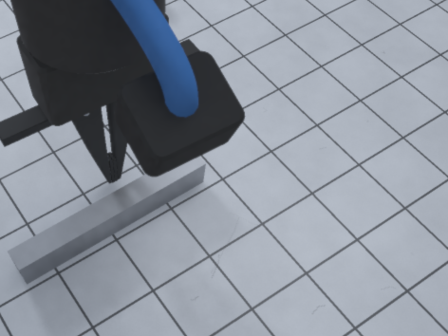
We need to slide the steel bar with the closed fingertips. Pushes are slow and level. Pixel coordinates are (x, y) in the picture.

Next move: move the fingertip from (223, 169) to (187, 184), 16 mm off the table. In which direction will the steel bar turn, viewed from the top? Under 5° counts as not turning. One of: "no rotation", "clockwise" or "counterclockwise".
no rotation
